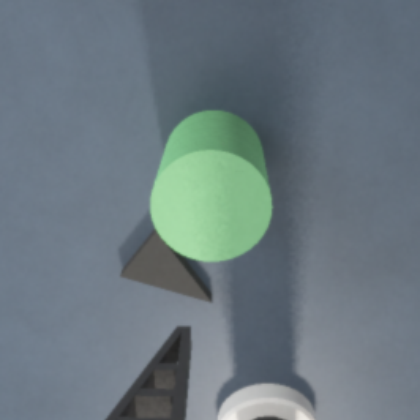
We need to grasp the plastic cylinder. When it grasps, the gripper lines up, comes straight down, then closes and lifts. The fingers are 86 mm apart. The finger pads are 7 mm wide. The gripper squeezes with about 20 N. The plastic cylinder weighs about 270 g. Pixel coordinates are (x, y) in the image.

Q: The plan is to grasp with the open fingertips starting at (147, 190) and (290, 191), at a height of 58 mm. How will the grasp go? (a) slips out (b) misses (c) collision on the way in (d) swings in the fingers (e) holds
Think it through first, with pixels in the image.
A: Way in: clear.
The fingers overlap it by 25 mm from their tips.
Width at the pads: 68 mm
Once gripped, the pads press on it head-on.
Weight: about 270 g
Center of mass: (212, 181), 2 mm horizontally from the middle of where it's gripped
The pads can hold that.
Answer: e
